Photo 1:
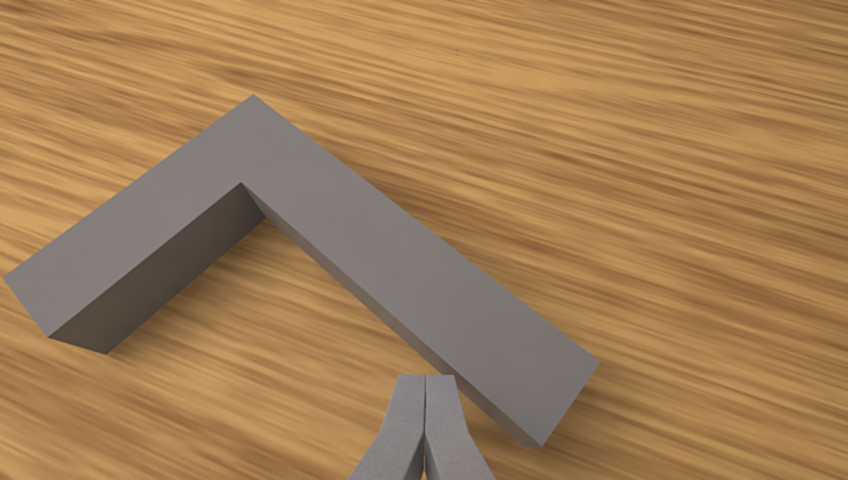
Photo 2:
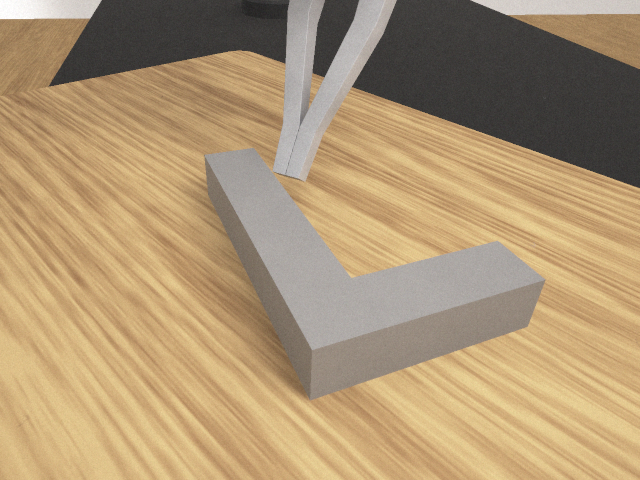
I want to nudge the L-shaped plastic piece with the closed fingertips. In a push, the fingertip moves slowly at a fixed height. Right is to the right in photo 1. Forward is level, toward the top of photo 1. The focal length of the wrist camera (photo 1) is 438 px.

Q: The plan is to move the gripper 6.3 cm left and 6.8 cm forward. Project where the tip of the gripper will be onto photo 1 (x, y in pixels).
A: (240, 181)

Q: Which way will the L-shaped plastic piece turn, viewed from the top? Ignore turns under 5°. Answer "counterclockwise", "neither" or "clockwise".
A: neither

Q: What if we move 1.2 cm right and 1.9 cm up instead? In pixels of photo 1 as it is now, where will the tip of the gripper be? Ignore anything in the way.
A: (479, 381)
